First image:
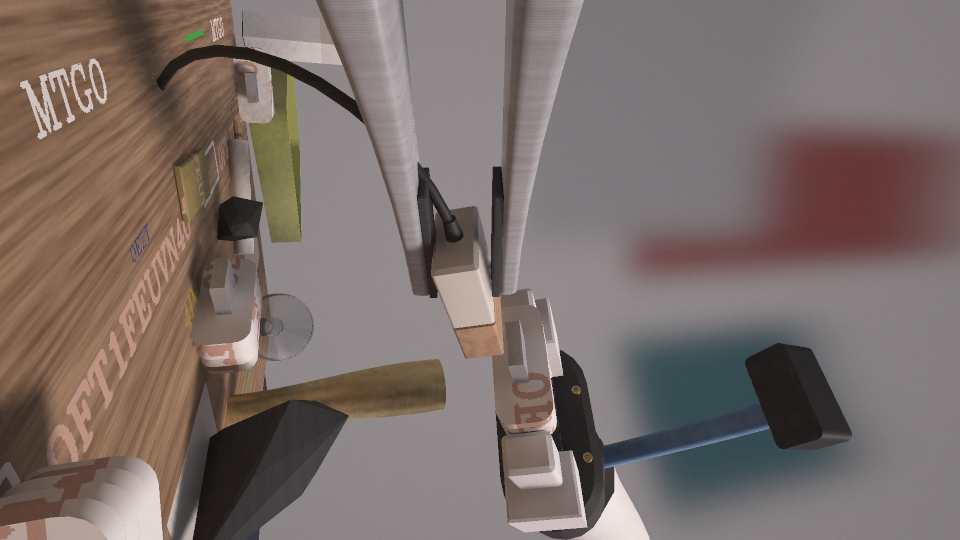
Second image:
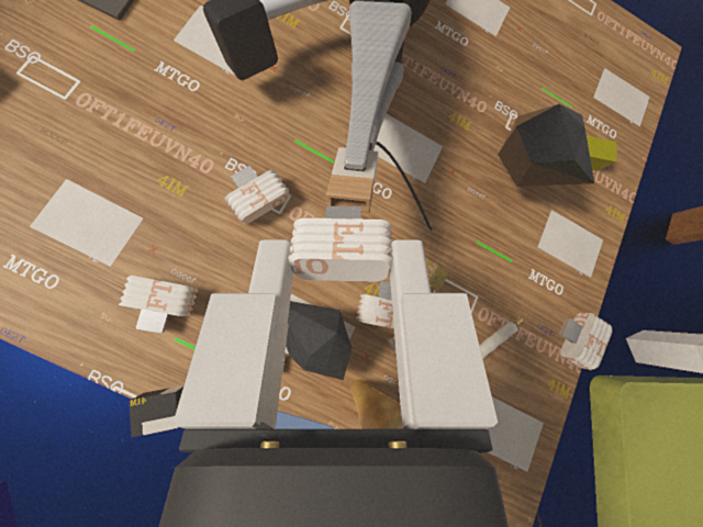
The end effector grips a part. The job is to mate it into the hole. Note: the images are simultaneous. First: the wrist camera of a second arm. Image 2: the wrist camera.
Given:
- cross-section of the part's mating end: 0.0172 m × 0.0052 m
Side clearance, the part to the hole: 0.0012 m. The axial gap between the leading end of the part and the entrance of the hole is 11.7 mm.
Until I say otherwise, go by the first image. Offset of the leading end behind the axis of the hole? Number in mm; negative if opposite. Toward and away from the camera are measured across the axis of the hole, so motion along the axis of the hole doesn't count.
-1.8
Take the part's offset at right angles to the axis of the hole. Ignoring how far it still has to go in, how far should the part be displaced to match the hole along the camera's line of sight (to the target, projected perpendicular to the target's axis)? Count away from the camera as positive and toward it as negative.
+1.8 mm
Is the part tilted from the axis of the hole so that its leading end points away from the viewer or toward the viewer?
toward
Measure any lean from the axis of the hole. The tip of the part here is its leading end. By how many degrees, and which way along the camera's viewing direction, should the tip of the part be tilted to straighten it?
7° away from the camera
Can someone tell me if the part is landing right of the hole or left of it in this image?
It's landing right of it.
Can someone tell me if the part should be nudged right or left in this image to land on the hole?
It should be nudged left.
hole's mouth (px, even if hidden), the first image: (483, 325)
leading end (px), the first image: (514, 342)
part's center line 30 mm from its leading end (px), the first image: (524, 376)
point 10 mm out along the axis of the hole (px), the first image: (489, 342)
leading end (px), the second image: (343, 209)
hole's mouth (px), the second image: (348, 204)
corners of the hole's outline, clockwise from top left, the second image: (330, 197), (366, 201), (365, 211), (331, 207)
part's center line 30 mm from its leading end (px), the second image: (341, 259)
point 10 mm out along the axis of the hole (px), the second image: (345, 218)
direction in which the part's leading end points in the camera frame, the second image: [0.03, -0.84, 0.54]
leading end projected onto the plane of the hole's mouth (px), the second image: (347, 193)
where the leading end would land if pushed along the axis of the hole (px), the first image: (509, 322)
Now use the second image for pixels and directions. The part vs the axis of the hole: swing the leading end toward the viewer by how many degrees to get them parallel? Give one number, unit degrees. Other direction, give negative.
1
